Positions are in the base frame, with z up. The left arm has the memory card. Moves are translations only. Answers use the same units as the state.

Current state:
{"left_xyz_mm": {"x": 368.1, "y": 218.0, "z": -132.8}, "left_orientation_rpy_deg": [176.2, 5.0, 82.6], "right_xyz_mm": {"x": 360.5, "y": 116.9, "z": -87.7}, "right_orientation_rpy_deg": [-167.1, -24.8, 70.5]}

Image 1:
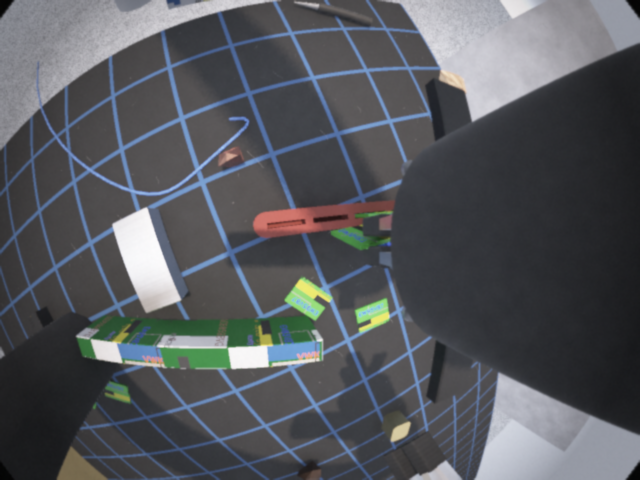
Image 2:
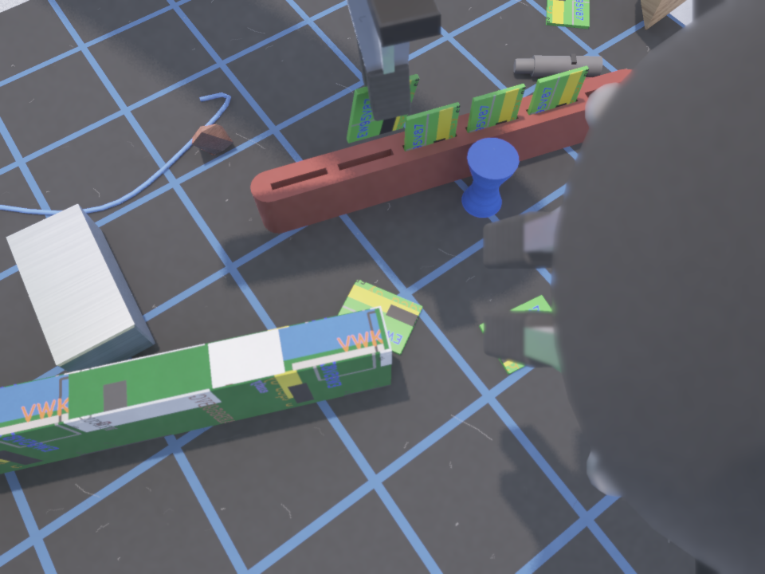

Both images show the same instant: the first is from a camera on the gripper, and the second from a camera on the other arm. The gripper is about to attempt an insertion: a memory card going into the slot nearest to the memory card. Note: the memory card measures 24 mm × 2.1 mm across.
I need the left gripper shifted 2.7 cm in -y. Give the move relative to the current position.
{"x": 0.0, "y": -27.0, "z": 0.0}

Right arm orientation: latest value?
[-167.1, -24.8, 70.5]
